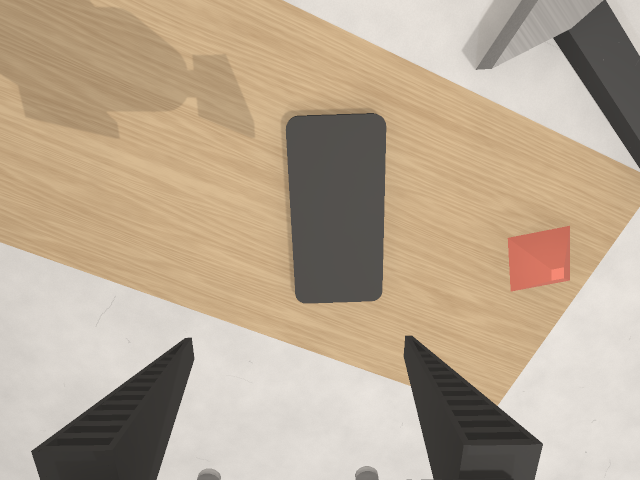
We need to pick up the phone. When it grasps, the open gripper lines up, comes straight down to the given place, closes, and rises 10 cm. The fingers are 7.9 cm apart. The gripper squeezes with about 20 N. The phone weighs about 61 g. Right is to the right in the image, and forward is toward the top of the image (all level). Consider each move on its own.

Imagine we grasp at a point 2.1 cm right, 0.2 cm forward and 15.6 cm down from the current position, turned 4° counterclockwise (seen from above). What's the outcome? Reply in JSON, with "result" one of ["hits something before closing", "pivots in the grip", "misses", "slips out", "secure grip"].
{"result": "secure grip"}

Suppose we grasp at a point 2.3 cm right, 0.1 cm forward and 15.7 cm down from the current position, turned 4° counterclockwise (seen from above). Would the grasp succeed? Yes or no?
Yes
